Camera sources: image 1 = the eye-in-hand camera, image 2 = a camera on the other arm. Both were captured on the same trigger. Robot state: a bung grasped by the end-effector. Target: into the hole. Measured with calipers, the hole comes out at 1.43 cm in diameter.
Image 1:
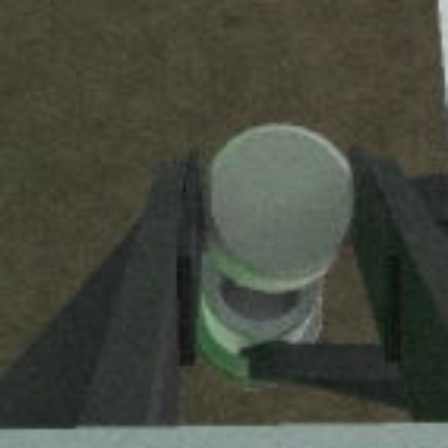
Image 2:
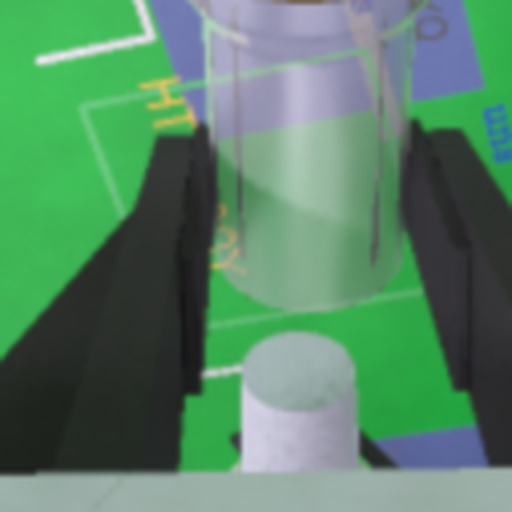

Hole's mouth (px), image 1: (261, 275)
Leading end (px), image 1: (258, 244)
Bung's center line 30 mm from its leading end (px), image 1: (281, 200)
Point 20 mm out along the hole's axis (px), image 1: (265, 252)
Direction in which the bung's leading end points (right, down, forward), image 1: [-0.05, 0.33, 0.94]
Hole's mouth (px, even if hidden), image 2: (308, 246)
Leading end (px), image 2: (297, 371)
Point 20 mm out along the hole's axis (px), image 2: (309, 379)
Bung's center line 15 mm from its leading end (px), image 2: (300, 466)
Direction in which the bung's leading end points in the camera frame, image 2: [-0.05, -0.87, -0.49]
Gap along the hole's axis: 19.8 mm
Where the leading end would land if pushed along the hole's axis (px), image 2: (296, 240)
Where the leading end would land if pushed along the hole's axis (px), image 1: (255, 267)
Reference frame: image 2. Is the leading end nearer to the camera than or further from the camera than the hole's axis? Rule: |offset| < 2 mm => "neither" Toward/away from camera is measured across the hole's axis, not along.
neither
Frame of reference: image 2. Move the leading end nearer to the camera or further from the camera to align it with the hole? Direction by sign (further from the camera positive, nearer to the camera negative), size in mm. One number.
-0.9
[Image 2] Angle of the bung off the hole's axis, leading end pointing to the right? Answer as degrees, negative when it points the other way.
-1
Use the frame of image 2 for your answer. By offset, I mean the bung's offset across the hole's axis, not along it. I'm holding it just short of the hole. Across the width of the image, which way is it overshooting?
To the left.
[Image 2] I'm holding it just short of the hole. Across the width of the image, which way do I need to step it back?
To the right.
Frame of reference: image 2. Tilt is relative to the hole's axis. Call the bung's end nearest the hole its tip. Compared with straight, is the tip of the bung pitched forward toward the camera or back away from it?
The tip is pitched back away from the camera.
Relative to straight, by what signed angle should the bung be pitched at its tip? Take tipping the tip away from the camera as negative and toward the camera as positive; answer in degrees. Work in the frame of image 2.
+4°
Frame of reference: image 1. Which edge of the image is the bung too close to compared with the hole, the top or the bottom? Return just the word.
top
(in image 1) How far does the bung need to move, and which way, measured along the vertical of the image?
1.2 mm toward the bottom
